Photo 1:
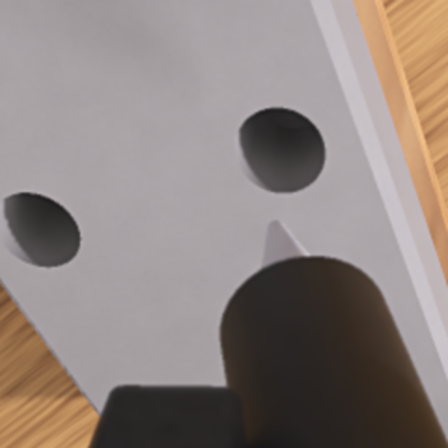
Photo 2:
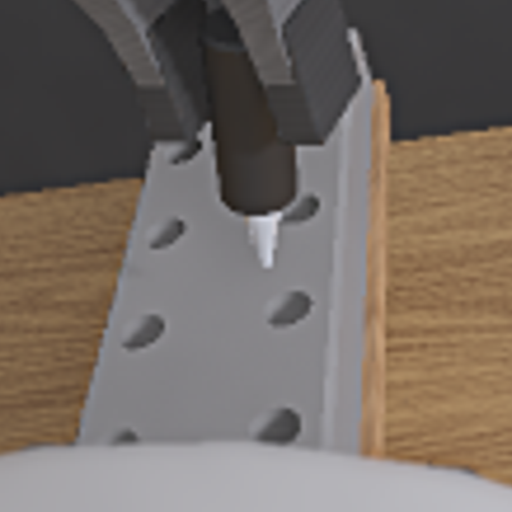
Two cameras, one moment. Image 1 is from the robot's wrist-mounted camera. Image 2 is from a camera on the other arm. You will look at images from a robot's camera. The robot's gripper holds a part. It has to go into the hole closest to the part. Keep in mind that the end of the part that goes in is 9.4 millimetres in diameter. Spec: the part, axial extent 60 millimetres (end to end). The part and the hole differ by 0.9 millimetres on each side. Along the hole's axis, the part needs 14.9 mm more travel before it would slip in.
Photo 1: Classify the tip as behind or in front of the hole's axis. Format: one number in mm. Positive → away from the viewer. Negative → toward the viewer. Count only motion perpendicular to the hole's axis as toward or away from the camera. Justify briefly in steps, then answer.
Photo 1: tip at [275, 228], hole at [280, 151]
Photo 2: tip at [266, 265], hole at [287, 308]
Let g be the gap along the axis, d the offset away from photo 1's camera, and s the offset to the right in photo 1
s ≈ 1.2 mm
In photo 1 it looks 8.0 mm out along the axis: 0.43 g + 0.9 d - 0.01 s = 8.0
In photo 2 it looks 10.1 mm out along the axis: 0.76 g - 0.4 d - 0.51 s = 10.1
Solving: g = 15.0 mm, d = 1.7 mm
=> +1.7
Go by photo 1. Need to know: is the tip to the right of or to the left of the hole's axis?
right
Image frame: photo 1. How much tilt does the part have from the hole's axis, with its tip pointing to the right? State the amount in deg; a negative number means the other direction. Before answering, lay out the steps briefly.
Tip at [275, 228]
30 mm back along its center line: [323, 392]
If it were straight, that would be at [241, 407]
The difference has a component of 76.8 px to the right
At about 11.93 px/mm, that's 76.8 / 11.93 = 6.4 mm
Its back end leans asin(6.4 / 30) = 12° that way, so its tip points to the left
=> -12
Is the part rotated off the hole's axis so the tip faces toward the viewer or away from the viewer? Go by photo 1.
away
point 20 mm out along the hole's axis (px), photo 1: [263, 235]
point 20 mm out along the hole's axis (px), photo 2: [260, 240]
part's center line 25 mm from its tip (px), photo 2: [257, 173]
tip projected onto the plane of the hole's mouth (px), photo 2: [286, 314]
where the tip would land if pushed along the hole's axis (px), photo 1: [287, 167]
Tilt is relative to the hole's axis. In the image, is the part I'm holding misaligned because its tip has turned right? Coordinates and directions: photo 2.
No
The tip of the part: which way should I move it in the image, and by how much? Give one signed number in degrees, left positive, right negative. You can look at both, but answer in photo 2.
-12°
